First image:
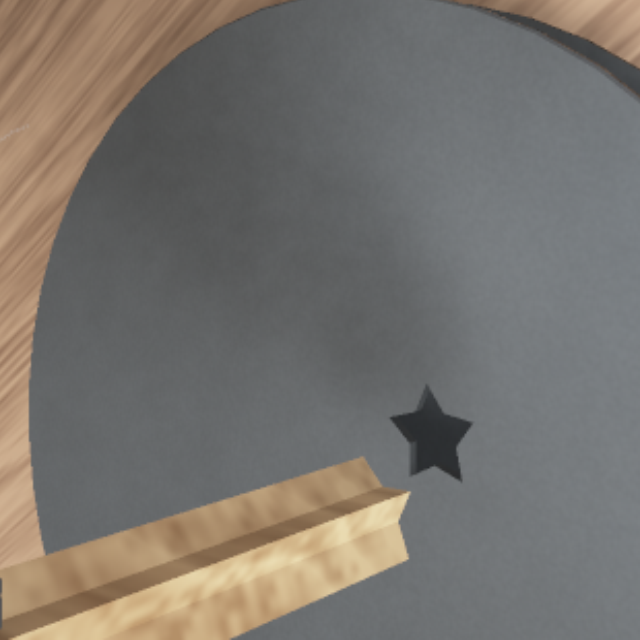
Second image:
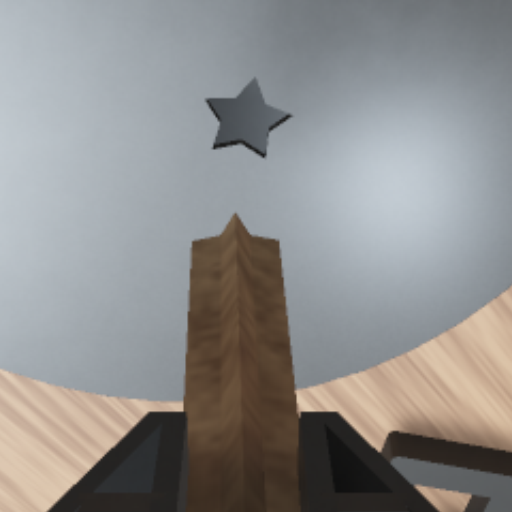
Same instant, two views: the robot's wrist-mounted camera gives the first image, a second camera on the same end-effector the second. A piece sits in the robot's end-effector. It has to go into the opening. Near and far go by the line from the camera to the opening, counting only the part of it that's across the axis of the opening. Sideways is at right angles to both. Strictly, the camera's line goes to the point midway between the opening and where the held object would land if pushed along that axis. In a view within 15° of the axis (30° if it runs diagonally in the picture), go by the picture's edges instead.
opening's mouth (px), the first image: [431, 436]
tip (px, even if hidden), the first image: [378, 511]
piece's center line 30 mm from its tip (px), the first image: [151, 597]
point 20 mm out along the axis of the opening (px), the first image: [338, 478]
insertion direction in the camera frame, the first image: [0.59, -0.01, 0.80]
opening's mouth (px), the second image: [246, 120]
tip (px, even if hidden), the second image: [235, 250]
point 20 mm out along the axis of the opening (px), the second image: [244, 187]
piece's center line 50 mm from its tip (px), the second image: [242, 501]
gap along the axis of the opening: 23 mm
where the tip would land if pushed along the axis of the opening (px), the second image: [238, 168]
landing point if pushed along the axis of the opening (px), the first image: [483, 456]
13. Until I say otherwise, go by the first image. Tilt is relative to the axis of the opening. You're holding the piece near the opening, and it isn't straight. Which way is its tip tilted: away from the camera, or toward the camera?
toward
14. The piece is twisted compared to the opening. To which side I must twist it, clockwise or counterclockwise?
Clockwise
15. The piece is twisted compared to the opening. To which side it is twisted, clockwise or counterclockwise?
Counterclockwise
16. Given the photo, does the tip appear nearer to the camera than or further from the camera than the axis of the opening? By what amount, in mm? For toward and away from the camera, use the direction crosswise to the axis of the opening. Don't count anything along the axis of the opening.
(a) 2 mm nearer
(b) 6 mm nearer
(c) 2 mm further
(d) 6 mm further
b
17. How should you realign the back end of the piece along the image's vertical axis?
Tilt it down
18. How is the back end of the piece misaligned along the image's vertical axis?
Tilted up
